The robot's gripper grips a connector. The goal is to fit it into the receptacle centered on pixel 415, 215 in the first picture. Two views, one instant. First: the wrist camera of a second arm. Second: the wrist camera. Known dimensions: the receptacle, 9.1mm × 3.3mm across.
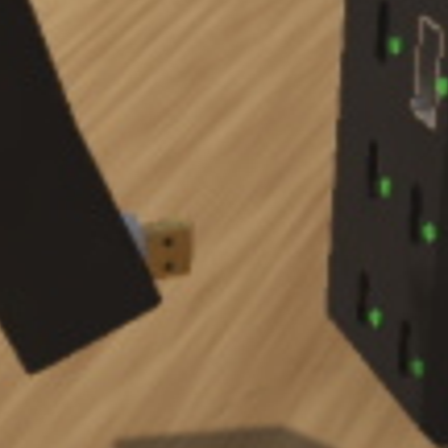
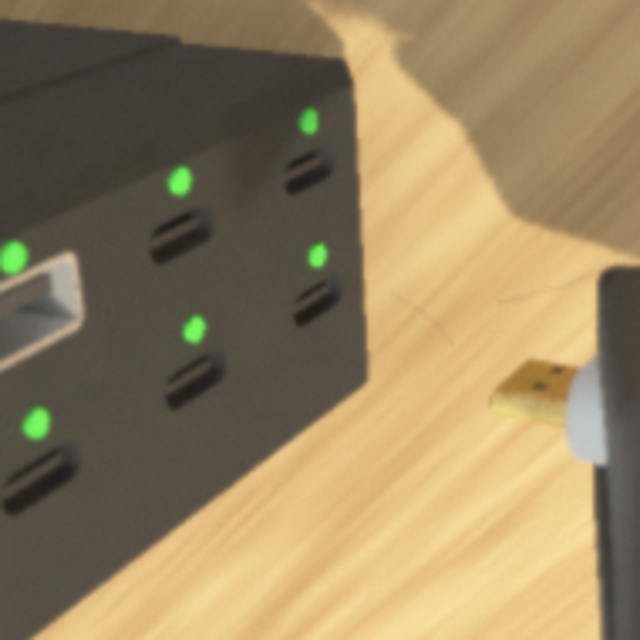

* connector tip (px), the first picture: (189, 245)
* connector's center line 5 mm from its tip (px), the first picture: (152, 251)
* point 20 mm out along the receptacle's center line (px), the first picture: (268, 240)
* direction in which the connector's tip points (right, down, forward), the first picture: [0.94, -0.13, 0.32]
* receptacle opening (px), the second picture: (183, 234)
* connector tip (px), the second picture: (510, 386)
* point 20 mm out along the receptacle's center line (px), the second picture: (405, 266)
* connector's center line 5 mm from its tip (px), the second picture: (567, 395)
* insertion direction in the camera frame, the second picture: [-0.92, -0.17, 0.36]
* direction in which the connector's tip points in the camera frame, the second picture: [-0.92, -0.17, 0.36]
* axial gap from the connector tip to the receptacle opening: 26.0 mm
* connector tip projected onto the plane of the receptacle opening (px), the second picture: (233, 338)
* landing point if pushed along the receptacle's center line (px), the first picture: (374, 214)

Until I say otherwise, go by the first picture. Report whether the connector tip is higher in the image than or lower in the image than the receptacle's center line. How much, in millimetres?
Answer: 1.1 mm higher

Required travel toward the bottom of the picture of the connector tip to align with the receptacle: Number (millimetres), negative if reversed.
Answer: 1.1

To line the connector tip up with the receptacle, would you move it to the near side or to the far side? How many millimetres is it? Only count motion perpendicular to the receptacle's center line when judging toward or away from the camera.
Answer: 12.4 mm to the near side

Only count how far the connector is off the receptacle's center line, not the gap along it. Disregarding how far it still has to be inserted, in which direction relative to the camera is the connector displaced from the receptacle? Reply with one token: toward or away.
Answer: away

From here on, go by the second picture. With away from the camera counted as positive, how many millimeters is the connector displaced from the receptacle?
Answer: 9.7 mm
